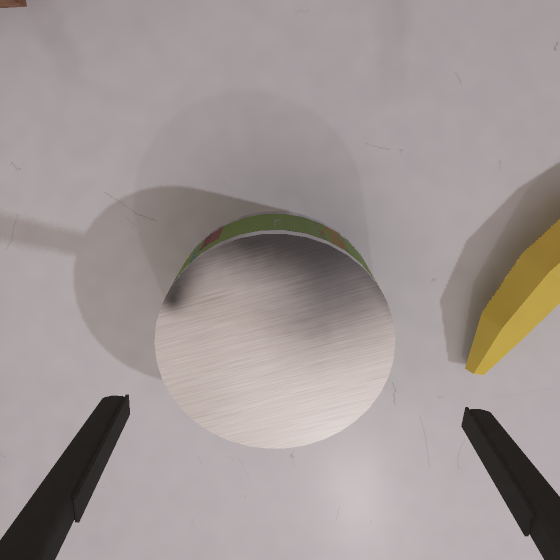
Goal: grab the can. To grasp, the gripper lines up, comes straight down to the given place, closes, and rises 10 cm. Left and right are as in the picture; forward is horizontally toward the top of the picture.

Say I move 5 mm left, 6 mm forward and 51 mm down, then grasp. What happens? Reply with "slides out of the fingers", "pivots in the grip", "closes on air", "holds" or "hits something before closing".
holds

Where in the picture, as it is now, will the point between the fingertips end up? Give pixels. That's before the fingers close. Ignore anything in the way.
(278, 316)

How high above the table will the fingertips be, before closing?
20 mm

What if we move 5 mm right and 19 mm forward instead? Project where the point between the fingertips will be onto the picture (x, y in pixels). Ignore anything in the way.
(315, 350)
